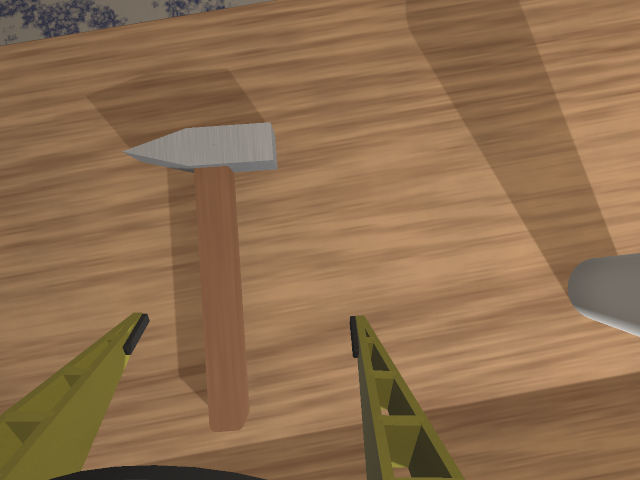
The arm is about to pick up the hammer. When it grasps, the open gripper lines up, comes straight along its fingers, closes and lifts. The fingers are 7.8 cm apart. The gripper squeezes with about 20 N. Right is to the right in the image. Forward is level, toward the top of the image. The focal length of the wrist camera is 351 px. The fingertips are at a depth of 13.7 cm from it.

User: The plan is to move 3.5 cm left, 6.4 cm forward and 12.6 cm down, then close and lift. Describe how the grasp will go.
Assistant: It swings in the fingers, since they grip too far from its center of mass.

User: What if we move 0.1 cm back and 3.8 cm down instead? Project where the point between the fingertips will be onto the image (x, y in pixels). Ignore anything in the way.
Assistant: (264, 306)

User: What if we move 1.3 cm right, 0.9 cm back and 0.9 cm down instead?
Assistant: (284, 336)

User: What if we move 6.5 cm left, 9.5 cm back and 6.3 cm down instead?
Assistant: (152, 468)

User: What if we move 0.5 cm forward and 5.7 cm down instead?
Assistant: (269, 290)
